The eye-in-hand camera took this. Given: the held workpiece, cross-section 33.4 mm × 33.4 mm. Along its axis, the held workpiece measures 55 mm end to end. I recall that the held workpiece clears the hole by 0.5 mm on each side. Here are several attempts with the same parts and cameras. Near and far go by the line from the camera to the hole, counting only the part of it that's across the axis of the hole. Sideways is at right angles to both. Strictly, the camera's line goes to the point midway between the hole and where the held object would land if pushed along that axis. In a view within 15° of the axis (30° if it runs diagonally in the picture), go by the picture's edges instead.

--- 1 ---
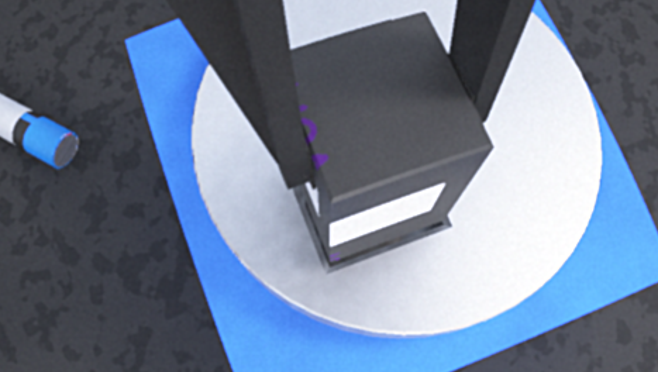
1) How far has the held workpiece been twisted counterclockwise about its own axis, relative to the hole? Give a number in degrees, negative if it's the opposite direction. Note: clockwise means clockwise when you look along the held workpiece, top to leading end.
0
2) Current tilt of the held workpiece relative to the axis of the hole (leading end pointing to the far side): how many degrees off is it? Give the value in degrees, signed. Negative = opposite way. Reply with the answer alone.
0
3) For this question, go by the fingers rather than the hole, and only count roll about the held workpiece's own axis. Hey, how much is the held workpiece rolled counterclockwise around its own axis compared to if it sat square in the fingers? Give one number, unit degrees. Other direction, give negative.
0
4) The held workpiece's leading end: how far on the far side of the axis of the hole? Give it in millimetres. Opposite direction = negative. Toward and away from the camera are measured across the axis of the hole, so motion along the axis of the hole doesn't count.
0
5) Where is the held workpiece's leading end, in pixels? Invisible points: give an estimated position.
(365, 186)

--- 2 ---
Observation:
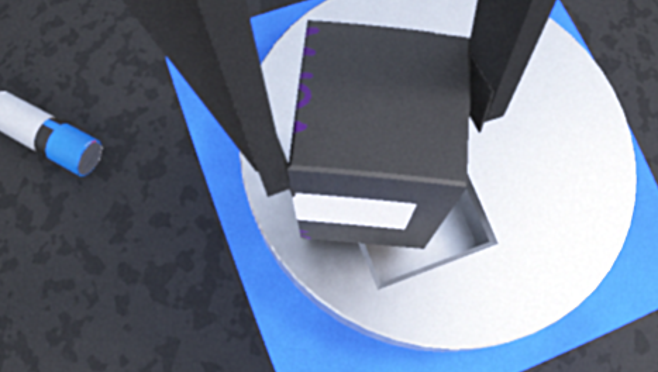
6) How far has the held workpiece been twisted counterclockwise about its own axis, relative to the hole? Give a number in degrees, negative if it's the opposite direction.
-26
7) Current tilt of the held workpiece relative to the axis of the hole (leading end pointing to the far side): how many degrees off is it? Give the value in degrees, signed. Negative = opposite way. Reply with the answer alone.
1
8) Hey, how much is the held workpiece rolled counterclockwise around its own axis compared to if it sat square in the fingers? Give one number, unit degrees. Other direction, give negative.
-26
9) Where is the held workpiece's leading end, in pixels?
(367, 185)

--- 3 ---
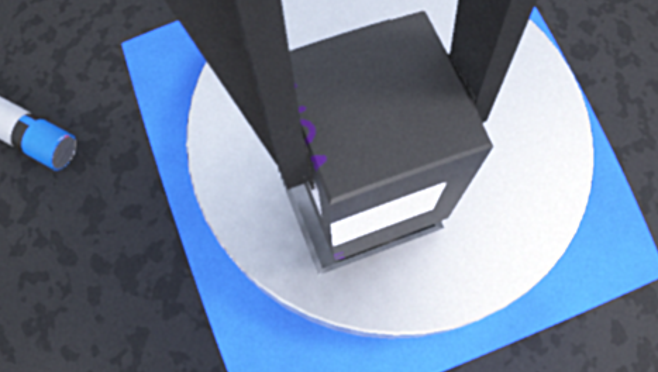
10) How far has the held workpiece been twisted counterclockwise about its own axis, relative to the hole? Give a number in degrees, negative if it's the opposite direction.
0
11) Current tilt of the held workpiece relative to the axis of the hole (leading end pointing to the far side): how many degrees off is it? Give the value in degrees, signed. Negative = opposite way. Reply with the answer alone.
1
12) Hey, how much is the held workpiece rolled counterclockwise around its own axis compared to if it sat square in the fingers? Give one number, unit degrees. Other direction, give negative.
0
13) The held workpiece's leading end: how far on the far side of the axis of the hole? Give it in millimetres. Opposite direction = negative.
1
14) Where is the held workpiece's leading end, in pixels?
(369, 185)

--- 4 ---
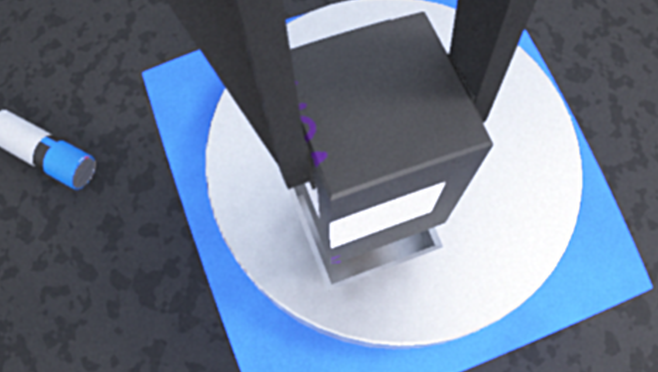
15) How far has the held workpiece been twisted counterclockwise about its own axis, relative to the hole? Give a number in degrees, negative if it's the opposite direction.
0
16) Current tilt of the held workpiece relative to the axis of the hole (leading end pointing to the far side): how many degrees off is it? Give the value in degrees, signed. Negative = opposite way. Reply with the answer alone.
0
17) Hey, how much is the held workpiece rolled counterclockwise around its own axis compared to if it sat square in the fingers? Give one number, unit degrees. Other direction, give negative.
0
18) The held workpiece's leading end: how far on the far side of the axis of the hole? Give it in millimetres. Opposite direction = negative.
0
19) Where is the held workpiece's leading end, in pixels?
(366, 190)

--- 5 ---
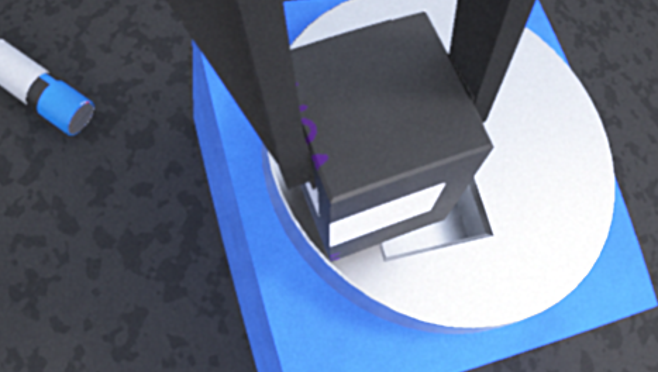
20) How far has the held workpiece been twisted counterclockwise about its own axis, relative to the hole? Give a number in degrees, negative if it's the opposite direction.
5
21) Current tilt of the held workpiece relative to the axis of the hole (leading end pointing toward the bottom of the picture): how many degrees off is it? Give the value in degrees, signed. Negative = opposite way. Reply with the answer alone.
-3
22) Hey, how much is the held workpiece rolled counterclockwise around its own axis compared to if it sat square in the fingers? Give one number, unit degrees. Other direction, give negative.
0
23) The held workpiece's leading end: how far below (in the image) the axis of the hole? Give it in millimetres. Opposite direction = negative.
6
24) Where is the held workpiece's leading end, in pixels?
(365, 186)

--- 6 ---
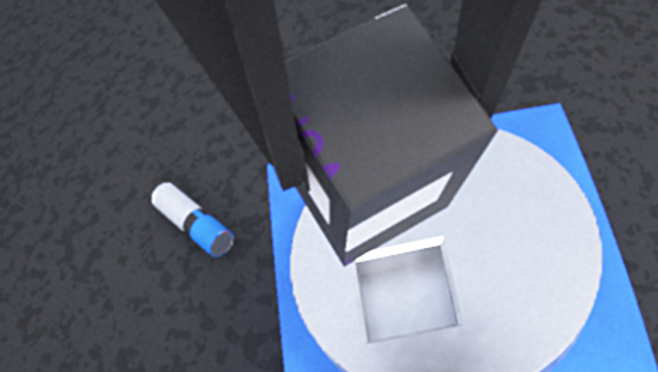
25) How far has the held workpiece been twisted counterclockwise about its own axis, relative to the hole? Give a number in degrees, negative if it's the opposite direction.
22
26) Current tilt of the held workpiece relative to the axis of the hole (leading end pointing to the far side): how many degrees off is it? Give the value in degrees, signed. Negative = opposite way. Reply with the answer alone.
19
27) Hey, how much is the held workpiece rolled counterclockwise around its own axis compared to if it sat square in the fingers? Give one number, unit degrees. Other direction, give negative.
10
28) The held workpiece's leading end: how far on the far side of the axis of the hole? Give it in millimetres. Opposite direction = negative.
0
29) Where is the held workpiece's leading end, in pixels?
(364, 186)

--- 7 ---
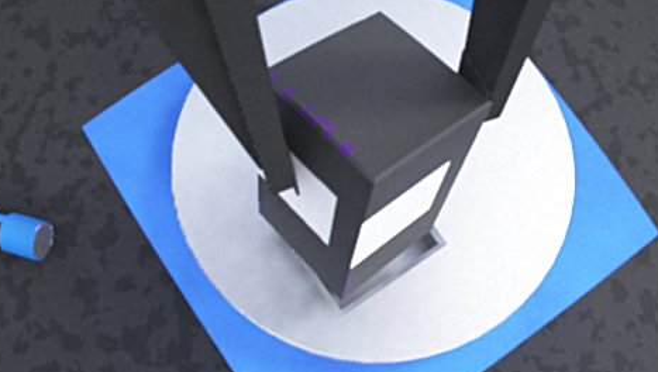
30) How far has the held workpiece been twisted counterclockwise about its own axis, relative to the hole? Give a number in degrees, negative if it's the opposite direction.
6
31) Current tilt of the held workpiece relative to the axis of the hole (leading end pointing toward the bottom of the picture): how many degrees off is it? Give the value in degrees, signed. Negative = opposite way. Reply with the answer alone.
15
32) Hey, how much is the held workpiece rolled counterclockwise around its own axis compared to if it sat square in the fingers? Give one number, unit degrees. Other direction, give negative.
21
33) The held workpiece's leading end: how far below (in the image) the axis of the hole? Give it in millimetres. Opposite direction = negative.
1
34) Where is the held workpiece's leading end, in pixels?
(345, 221)

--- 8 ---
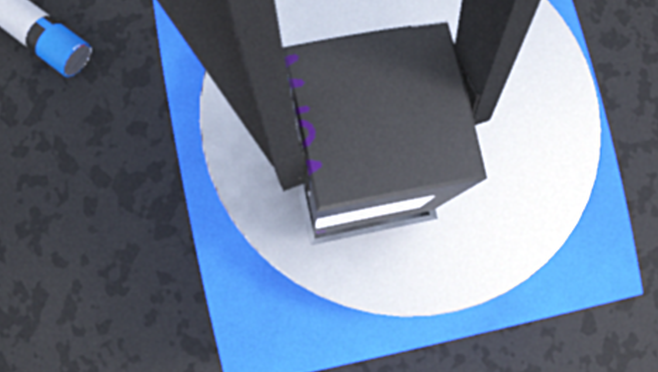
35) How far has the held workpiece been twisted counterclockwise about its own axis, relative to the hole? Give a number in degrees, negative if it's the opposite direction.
0
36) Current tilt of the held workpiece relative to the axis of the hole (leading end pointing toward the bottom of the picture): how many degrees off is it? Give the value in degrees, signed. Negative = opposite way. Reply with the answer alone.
0
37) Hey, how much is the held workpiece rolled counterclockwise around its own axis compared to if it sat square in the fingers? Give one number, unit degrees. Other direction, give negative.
-9
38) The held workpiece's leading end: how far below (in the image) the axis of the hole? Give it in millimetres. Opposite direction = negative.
0
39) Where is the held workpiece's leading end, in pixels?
(362, 163)
